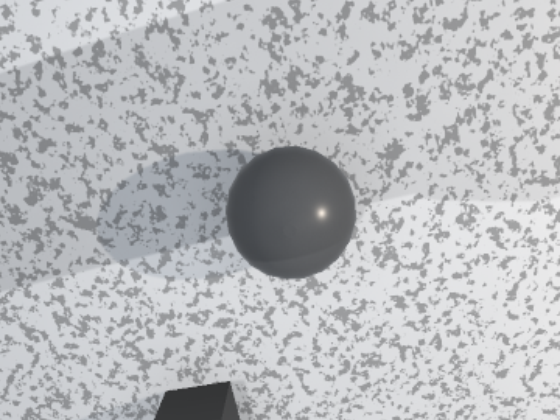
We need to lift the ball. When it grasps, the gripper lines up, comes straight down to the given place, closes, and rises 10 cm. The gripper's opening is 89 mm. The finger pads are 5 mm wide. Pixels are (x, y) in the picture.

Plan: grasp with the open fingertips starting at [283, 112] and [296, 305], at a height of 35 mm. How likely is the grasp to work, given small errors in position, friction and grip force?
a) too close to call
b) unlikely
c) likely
c
